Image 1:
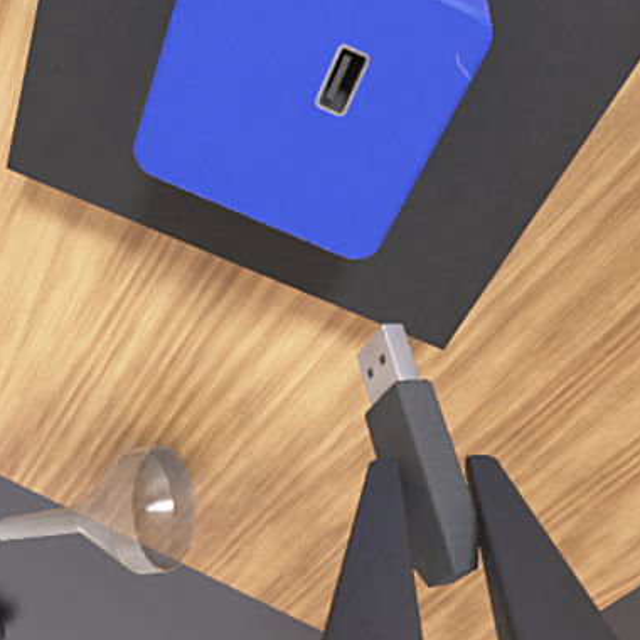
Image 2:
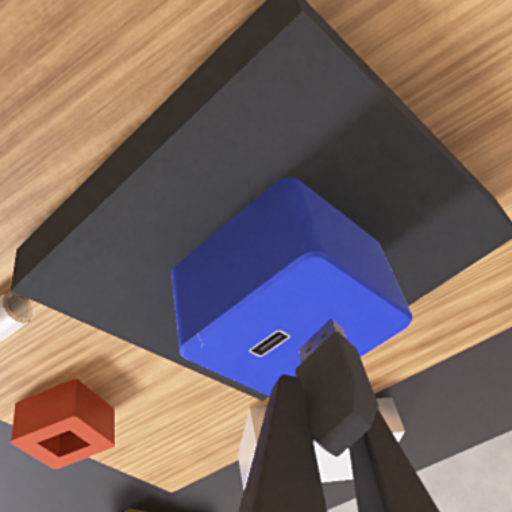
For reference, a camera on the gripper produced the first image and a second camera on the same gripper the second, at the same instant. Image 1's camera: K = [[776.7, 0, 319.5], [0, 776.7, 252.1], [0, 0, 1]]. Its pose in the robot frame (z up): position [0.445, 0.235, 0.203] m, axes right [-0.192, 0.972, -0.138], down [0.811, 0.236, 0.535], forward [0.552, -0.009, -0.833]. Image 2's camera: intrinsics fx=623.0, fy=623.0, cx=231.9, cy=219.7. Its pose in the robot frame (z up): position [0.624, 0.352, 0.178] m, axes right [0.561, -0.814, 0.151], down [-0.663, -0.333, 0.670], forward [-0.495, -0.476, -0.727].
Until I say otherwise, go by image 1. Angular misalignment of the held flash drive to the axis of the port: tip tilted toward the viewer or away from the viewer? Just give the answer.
toward
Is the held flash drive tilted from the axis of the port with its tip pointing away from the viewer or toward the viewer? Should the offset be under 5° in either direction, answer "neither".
toward
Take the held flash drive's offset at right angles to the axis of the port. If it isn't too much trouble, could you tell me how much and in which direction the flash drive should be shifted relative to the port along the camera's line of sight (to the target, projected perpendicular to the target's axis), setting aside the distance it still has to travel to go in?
38.0 mm toward the camera
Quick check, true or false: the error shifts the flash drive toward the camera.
False
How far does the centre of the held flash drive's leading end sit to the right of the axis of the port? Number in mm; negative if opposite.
16.5
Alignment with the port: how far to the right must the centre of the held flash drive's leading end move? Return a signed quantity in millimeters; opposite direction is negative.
-16.5
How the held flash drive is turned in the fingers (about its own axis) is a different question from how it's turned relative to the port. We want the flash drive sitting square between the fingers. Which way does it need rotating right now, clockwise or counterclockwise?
It needs rotating counterclockwise, by 23°.
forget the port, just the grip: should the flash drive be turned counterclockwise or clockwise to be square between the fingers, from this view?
counterclockwise
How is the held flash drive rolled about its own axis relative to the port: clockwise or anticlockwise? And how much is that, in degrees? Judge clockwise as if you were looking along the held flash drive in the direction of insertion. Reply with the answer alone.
anticlockwise, 1°
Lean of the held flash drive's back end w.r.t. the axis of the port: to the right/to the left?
right
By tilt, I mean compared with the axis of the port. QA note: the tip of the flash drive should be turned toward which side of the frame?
Right
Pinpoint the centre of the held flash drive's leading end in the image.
[378, 339]
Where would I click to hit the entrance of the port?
[342, 81]
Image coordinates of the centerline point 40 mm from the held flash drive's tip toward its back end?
[445, 552]
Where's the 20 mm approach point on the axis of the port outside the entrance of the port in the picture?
[329, 121]
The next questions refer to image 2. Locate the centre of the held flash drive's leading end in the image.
[320, 339]
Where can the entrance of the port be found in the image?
[269, 343]
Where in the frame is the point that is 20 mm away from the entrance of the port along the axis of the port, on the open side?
[282, 396]
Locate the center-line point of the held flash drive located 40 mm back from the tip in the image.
[341, 423]
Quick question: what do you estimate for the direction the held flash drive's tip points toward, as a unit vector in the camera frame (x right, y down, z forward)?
[0.04, -0.22, 0.98]
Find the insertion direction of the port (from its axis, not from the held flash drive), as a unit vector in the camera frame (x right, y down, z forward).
[-0.15, -0.67, 0.73]
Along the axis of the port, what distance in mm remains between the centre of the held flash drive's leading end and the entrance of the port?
29.7 mm
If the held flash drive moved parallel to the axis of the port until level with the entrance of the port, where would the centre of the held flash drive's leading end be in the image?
[294, 256]
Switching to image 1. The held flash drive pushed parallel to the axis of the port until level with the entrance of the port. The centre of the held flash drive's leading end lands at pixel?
[388, 255]
